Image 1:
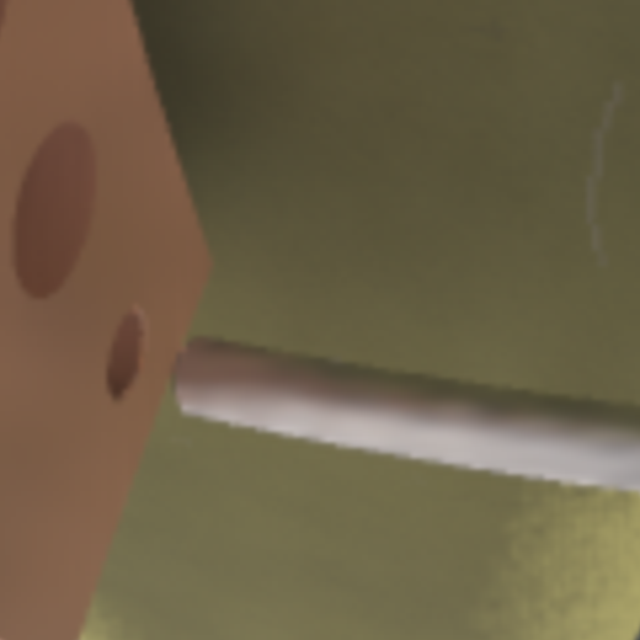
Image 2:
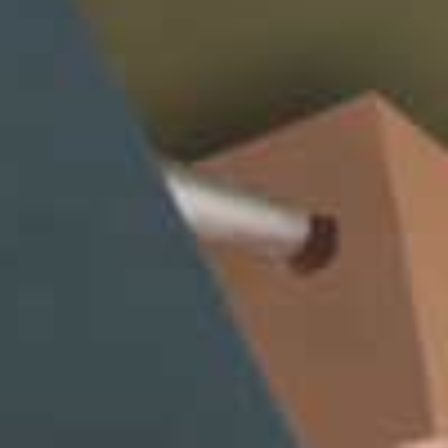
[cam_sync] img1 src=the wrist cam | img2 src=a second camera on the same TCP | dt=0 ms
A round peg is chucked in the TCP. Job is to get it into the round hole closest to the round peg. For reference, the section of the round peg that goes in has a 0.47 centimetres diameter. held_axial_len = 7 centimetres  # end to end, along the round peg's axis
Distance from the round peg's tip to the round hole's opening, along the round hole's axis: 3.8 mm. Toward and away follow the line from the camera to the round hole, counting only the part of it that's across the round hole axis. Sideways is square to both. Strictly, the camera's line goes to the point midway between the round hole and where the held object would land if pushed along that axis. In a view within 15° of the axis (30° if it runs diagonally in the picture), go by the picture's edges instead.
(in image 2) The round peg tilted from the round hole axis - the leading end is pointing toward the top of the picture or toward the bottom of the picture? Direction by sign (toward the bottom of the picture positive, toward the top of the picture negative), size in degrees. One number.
-7
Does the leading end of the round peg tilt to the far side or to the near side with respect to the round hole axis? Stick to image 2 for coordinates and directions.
near side
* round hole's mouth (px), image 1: (127, 354)
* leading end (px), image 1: (186, 372)
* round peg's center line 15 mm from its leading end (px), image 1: (423, 417)
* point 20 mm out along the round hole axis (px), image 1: (451, 438)
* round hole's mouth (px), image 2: (309, 242)
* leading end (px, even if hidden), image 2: (290, 230)
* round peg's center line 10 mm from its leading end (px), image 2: (210, 205)
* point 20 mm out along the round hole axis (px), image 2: (183, 173)
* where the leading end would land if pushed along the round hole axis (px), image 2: (311, 241)
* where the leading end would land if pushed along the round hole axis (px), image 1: (128, 356)
